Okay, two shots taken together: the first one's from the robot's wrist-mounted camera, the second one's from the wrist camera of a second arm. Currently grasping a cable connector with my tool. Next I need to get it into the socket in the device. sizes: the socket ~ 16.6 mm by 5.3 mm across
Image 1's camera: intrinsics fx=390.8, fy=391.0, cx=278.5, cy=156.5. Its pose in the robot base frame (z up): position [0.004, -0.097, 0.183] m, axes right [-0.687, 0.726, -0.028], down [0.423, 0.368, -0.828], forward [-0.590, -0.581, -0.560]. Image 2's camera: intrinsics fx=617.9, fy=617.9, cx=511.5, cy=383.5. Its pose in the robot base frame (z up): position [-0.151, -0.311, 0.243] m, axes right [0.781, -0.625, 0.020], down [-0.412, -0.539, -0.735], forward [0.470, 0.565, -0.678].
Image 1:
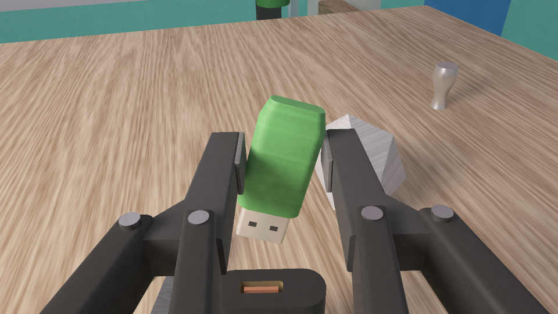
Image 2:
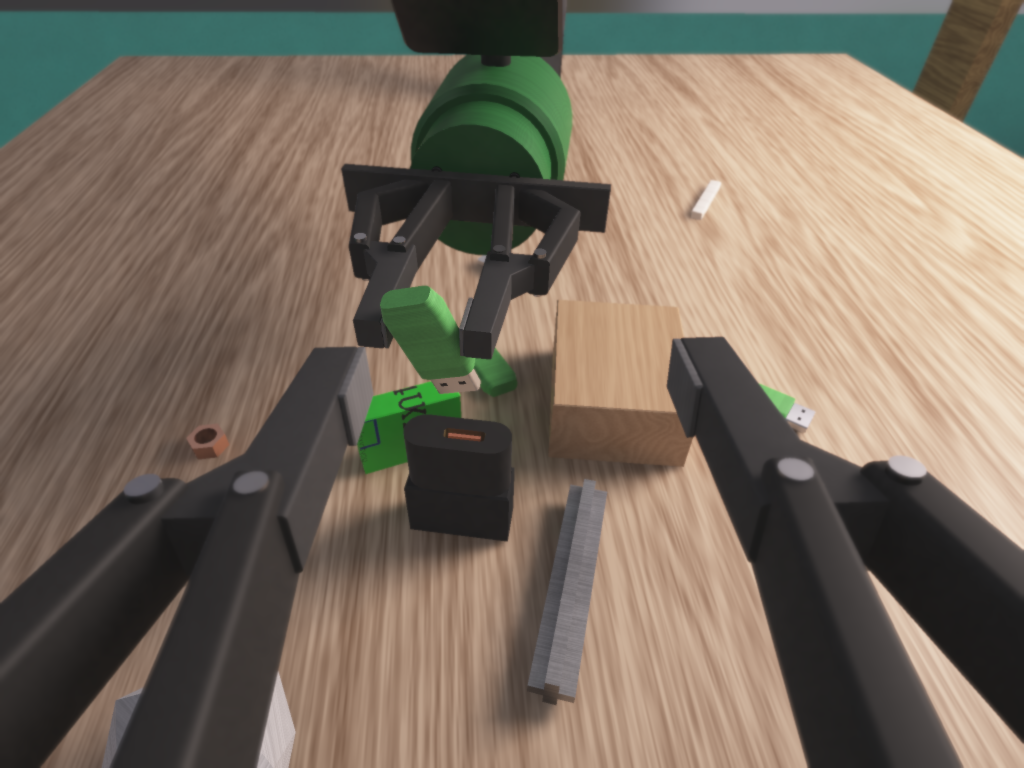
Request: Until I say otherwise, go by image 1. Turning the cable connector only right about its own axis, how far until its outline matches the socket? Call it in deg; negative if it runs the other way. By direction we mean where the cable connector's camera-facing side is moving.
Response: 0
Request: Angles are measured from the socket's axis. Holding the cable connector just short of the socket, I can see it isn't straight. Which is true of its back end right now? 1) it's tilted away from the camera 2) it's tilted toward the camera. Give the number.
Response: 1
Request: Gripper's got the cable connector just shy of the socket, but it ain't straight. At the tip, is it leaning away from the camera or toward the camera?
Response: Toward
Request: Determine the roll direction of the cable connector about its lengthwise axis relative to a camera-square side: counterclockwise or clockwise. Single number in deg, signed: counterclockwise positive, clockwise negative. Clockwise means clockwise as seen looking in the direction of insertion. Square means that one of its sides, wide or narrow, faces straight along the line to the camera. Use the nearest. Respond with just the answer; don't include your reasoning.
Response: 8
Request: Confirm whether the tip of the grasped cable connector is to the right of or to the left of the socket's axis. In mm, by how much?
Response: right, 0.9 mm
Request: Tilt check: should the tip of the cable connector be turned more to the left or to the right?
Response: right
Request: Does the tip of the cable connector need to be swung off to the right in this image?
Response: Yes.
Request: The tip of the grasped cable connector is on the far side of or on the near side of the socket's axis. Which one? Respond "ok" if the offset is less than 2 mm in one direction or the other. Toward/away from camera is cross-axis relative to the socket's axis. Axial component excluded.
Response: ok
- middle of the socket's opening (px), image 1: (261, 287)
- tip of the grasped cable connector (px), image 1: (259, 235)
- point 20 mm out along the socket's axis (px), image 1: (257, 250)
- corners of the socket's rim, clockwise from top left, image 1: (239, 281), (282, 280), (283, 292), (238, 293)
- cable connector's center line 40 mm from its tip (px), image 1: (290, 128)
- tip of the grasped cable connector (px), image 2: (459, 387)
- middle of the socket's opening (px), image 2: (464, 434)
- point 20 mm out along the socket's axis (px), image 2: (462, 398)
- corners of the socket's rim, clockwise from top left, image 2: (445, 427), (485, 432), (483, 441), (442, 437)
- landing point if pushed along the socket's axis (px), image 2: (462, 435)
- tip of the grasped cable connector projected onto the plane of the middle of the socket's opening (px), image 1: (263, 285)
